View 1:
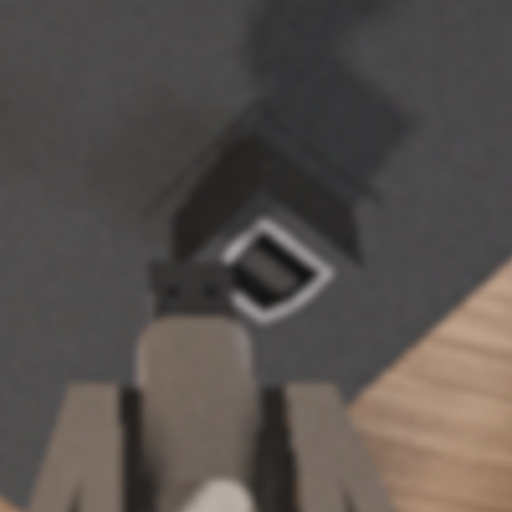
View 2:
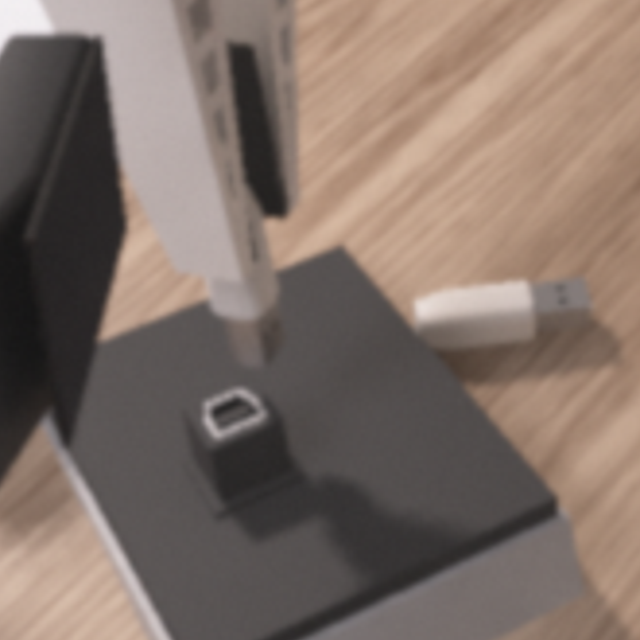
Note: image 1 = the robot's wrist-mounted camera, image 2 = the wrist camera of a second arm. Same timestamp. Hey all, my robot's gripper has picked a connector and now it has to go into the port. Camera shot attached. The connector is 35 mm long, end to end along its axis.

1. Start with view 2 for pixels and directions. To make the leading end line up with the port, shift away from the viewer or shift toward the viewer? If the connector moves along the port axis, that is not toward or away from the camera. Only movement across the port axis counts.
toward
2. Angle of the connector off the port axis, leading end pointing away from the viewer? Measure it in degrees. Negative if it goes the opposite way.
0
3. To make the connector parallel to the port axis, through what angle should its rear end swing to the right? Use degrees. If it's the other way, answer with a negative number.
2
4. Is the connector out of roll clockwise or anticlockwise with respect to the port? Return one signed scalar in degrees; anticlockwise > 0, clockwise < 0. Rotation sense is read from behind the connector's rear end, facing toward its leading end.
40
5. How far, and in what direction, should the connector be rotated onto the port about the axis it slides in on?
40 degrees clockwise
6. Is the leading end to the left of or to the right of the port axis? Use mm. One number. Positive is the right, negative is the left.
6.6
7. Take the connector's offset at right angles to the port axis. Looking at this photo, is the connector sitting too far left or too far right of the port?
It's sitting too far right.
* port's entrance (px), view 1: x=268, y=274
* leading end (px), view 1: x=188, y=292
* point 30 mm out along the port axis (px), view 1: x=282, y=446
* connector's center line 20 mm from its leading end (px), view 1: x=196, y=411
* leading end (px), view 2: x=258, y=352
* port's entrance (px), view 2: x=231, y=411
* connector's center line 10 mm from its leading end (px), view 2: x=248, y=309
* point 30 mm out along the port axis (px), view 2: x=204, y=280
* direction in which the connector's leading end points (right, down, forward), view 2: [0.10, 0.82, 0.57]
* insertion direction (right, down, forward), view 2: [0.08, 0.83, 0.55]
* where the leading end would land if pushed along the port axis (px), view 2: x=264, y=383
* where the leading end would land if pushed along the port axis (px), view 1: x=188, y=253
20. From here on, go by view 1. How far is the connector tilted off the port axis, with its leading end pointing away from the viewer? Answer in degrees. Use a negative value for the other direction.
-1
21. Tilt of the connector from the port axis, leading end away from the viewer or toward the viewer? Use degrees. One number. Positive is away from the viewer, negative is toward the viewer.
-1
